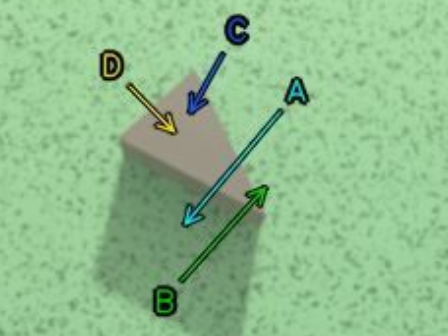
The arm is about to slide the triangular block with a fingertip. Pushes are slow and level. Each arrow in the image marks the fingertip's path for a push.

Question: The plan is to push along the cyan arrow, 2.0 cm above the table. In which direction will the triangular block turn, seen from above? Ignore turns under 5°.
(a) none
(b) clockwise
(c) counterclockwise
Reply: b
